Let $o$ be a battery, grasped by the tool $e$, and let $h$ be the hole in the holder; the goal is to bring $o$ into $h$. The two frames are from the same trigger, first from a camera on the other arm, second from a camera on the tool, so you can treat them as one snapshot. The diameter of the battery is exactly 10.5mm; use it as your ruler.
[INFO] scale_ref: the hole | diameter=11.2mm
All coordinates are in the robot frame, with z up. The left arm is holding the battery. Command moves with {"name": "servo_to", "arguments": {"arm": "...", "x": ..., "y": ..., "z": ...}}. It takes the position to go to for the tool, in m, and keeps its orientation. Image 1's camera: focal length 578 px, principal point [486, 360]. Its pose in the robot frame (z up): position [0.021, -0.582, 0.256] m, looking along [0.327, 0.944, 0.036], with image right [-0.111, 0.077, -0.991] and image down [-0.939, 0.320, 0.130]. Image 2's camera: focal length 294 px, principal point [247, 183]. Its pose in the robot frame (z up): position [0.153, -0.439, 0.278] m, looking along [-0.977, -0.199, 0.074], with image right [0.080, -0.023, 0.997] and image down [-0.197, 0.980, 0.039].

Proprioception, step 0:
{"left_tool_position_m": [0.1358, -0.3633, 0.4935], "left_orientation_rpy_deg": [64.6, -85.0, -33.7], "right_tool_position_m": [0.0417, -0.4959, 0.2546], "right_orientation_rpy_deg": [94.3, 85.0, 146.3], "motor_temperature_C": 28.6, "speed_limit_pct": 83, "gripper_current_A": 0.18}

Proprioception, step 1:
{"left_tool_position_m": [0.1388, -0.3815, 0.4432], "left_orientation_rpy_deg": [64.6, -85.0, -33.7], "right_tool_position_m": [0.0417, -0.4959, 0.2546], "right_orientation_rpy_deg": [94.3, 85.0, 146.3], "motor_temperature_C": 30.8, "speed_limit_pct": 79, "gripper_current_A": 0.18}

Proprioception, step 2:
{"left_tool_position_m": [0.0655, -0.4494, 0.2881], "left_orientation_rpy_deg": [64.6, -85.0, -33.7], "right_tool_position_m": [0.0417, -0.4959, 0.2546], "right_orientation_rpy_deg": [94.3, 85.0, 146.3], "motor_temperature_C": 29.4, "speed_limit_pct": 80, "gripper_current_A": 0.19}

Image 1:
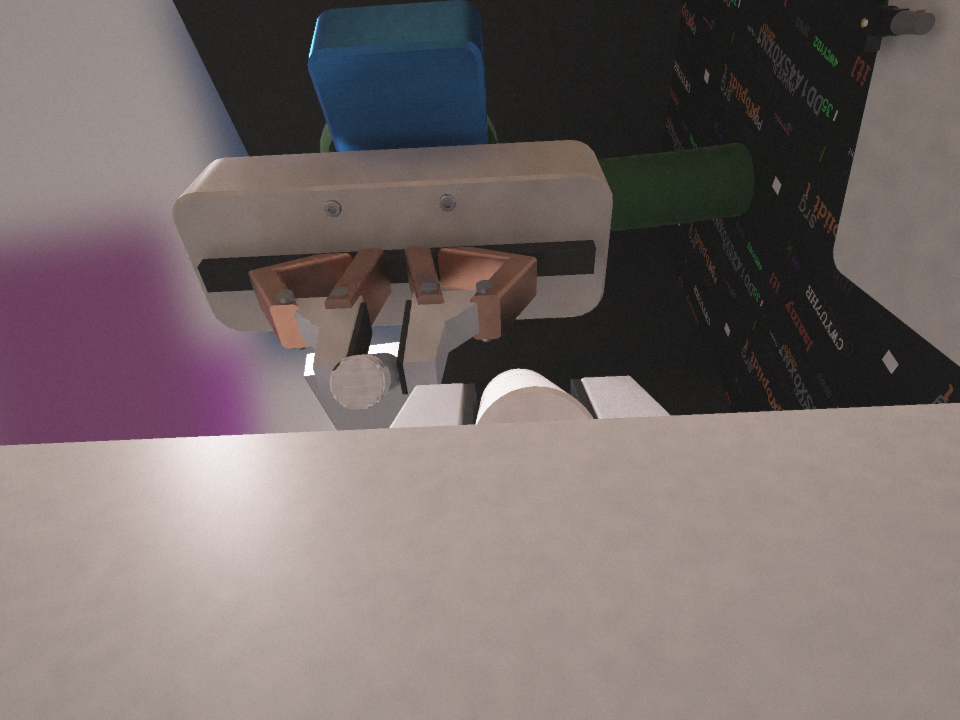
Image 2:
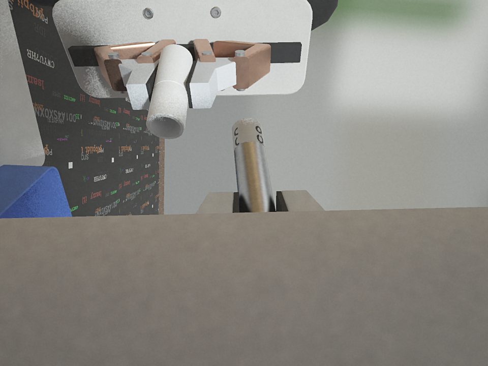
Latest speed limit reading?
80%
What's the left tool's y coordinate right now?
-0.4494 m
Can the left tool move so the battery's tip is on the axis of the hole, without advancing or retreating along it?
{"name": "servo_to", "arguments": {"arm": "left", "x": 0.0582, "y": -0.4460, "z": 0.2583}}
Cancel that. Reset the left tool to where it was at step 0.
{"name": "servo_to", "arguments": {"arm": "left", "x": 0.1358, "y": -0.3633, "z": 0.4935}}
